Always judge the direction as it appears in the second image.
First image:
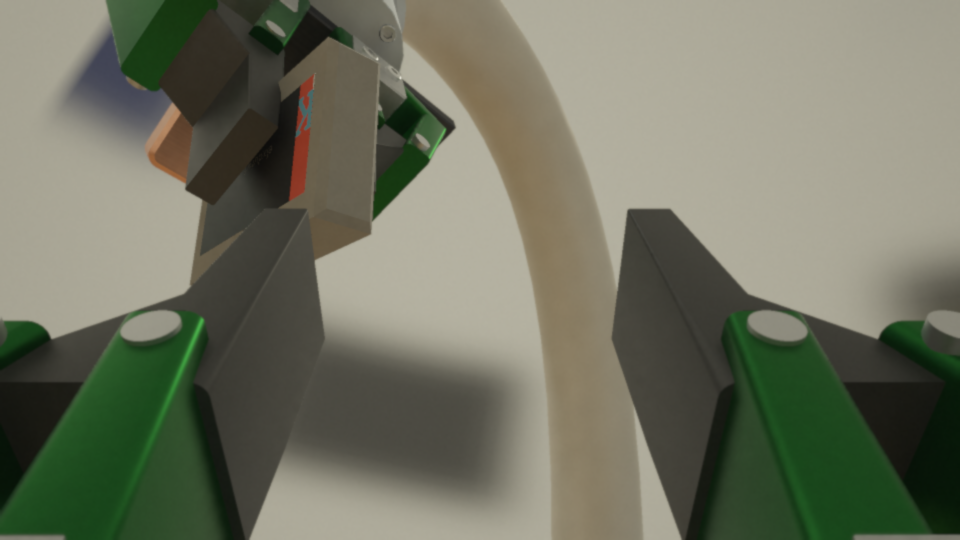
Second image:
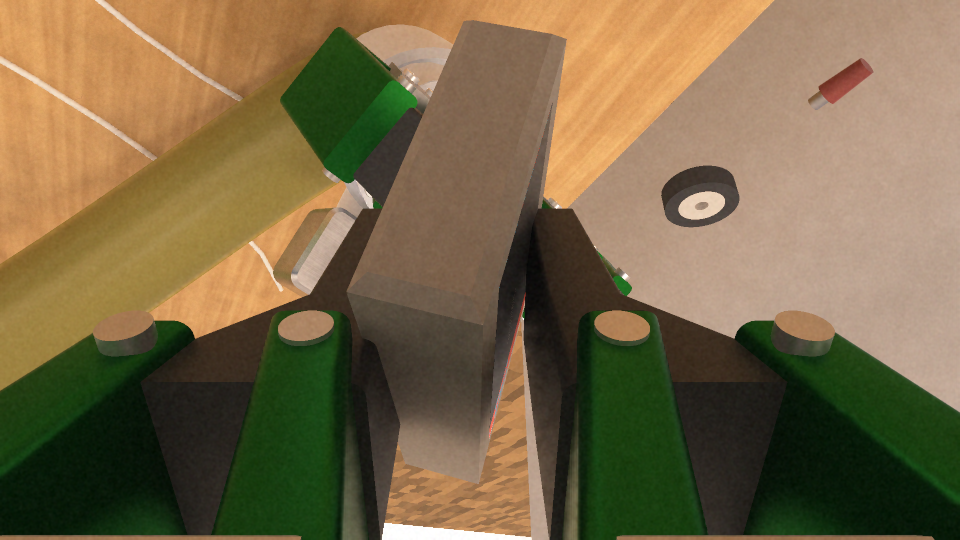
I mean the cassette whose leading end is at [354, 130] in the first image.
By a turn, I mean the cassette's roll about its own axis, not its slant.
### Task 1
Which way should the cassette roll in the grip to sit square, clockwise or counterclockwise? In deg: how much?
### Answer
counterclockwise, 15 degrees

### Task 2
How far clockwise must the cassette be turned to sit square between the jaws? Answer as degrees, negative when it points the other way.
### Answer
-15
